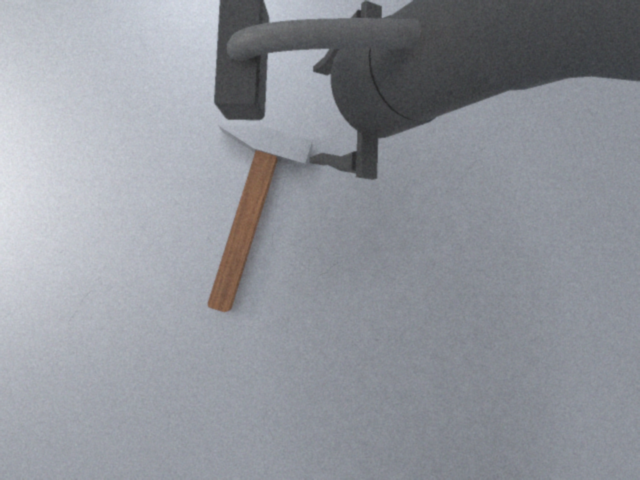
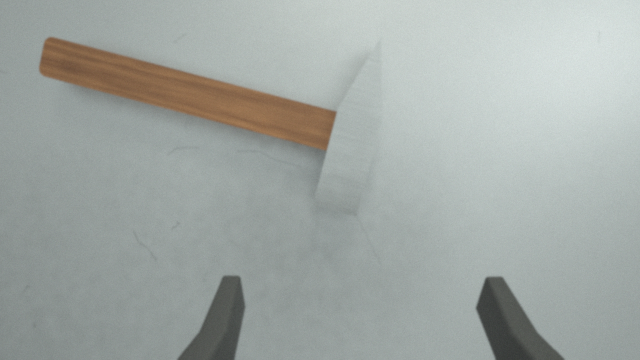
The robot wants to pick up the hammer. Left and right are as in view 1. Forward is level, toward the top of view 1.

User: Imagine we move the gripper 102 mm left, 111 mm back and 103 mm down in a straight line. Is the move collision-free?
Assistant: No
